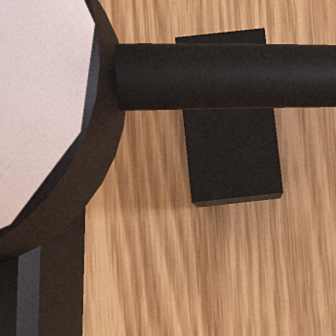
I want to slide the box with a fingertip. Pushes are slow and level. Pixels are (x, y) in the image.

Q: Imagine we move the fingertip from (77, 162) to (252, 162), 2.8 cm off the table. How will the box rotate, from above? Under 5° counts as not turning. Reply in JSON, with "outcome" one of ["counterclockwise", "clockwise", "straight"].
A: {"outcome": "counterclockwise"}
